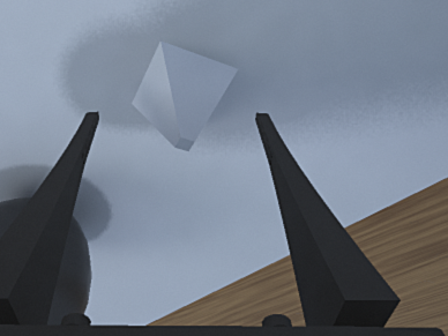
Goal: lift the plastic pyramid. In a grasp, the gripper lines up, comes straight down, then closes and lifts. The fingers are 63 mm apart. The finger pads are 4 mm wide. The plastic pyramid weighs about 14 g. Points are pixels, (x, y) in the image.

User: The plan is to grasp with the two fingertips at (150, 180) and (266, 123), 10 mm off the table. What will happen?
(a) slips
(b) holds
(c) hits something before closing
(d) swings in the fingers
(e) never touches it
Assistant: e
